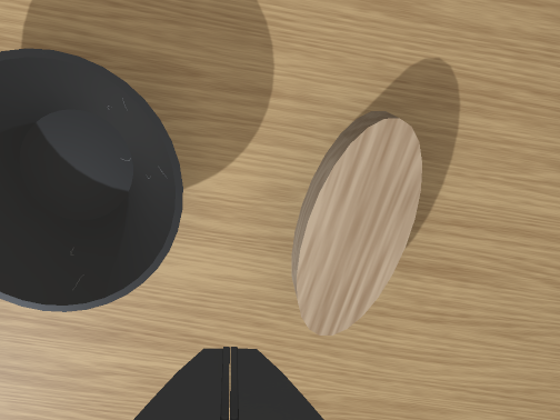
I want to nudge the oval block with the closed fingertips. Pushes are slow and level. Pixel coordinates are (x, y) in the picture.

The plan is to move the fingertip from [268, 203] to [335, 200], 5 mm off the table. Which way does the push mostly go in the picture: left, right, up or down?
right

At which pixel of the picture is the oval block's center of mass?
[351, 225]

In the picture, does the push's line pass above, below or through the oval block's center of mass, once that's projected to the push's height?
Above it

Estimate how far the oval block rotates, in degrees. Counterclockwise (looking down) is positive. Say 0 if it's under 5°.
-15
